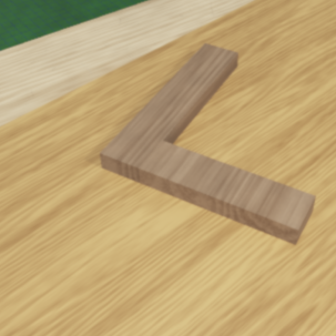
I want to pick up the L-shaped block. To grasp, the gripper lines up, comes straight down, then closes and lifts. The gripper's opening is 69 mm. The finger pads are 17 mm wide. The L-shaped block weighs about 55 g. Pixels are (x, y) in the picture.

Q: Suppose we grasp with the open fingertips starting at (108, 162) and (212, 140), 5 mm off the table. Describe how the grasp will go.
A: A finger hits the L-shaped block on the way in.
